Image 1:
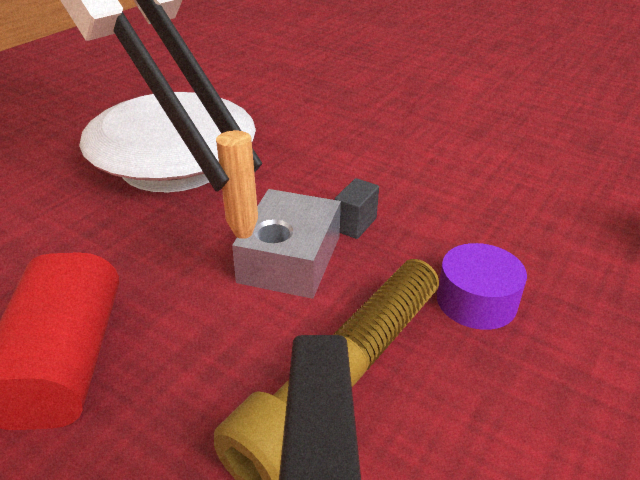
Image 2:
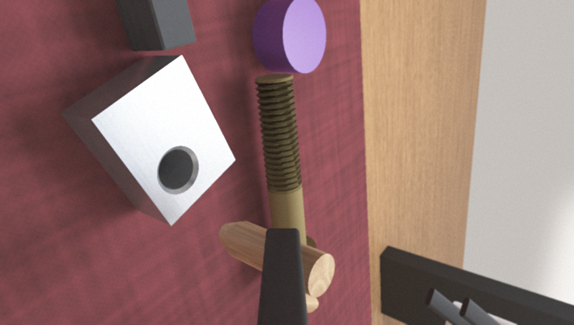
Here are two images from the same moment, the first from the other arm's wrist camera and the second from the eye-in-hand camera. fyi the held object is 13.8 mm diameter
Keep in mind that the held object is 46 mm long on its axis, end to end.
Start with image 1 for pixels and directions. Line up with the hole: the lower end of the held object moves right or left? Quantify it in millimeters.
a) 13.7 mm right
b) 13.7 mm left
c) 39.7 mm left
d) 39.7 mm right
a
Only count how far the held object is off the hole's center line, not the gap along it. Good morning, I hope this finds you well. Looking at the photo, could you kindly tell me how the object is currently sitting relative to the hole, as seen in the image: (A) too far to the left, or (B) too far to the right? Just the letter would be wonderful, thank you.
A
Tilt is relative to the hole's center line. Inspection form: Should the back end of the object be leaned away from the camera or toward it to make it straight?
The back end should be leaned 2° toward the camera.
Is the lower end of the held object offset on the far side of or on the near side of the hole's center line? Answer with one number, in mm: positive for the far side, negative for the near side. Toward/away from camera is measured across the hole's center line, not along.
-21.6
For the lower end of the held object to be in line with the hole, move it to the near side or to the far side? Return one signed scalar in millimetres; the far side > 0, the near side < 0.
21.6
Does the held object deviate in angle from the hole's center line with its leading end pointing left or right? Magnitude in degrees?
right, 1°
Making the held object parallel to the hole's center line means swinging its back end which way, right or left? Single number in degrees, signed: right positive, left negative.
1
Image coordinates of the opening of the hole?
(273,231)
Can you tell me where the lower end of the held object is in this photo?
(243,233)
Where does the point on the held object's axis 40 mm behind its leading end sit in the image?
(234,151)
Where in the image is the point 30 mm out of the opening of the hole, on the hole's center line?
(271,178)
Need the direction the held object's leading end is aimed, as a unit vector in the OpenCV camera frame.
[0.01, 0.81, 0.59]
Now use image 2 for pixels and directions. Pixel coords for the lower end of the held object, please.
(226,232)
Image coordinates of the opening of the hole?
(178,170)
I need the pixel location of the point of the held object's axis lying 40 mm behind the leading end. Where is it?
(307,269)
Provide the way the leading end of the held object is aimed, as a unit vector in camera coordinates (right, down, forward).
[-0.75, -0.17, 0.64]
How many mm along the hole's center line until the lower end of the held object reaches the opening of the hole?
15.9 mm
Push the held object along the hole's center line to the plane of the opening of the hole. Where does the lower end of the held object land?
(200,221)
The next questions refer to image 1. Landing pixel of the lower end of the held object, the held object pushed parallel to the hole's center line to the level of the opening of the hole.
(245,261)
